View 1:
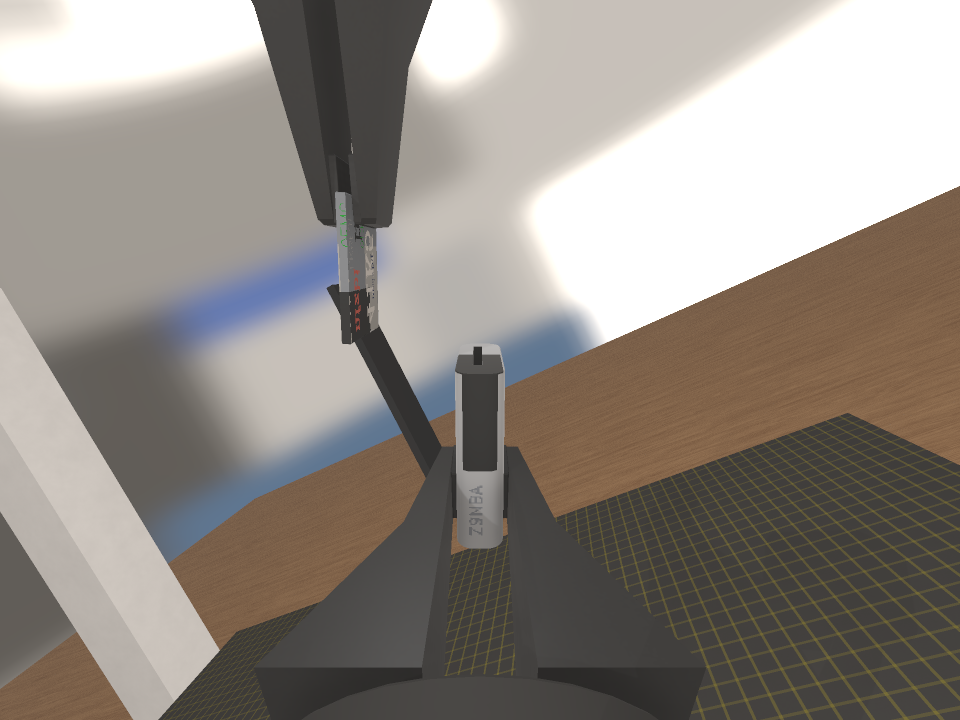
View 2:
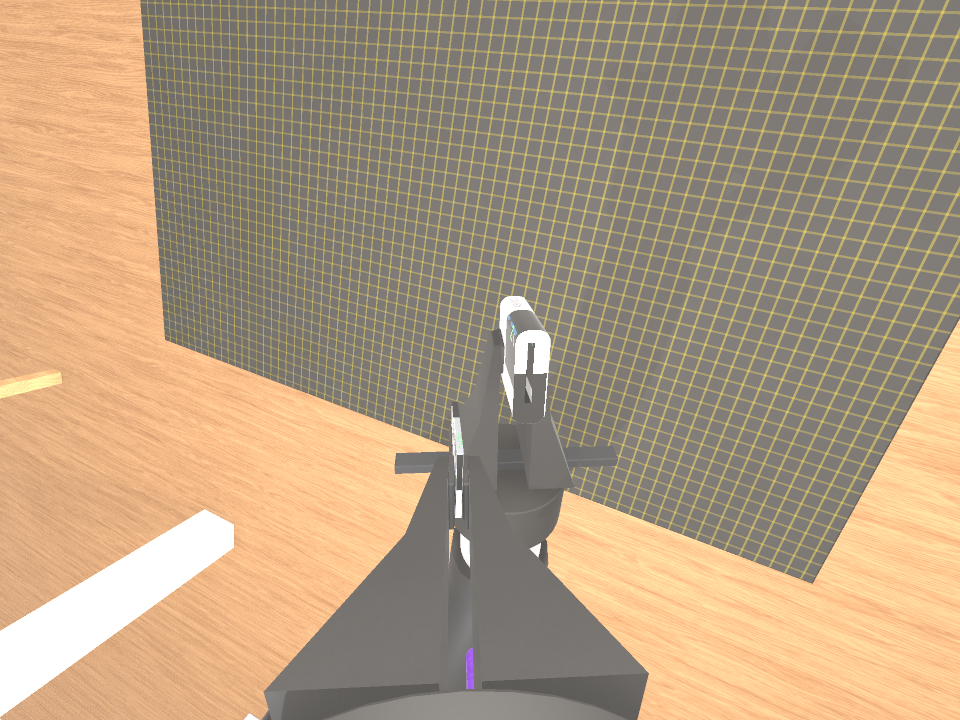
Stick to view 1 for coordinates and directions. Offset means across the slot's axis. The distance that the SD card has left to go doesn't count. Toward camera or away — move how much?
14.1 mm away from the camera.
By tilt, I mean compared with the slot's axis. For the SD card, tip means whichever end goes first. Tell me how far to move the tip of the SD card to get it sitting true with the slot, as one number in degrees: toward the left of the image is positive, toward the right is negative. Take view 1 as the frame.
-2°
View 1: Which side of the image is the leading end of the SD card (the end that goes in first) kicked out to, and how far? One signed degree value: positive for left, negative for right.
2°
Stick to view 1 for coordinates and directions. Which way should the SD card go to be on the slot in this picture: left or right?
right
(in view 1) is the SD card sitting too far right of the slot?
no
